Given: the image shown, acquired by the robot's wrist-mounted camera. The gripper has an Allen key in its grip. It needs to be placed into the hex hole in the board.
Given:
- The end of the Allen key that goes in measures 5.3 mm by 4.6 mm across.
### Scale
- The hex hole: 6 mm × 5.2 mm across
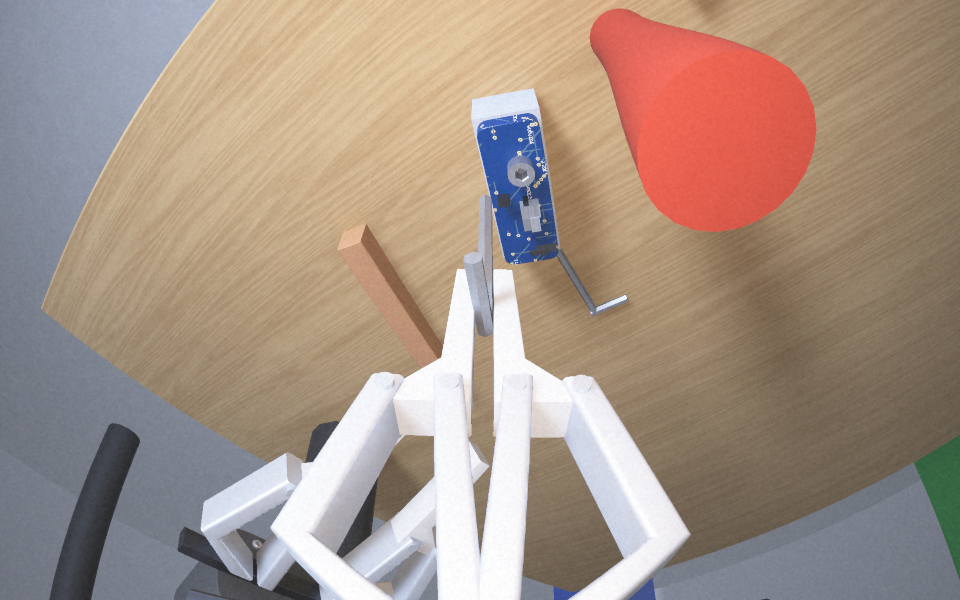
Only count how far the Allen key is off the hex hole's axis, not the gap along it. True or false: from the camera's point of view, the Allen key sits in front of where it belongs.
True
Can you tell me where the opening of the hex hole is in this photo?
(521, 175)
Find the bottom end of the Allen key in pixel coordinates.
(485, 199)
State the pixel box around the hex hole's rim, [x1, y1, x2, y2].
[515, 169, 527, 180]
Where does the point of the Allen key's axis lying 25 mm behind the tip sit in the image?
(485, 236)
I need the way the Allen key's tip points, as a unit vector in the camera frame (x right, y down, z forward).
[0.01, -0.67, 0.74]
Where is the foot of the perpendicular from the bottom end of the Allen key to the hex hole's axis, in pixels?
(526, 208)
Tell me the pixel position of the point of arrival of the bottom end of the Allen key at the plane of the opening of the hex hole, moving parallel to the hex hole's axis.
(485, 167)
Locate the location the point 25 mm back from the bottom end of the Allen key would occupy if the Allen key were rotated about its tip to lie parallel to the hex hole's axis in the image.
(486, 236)
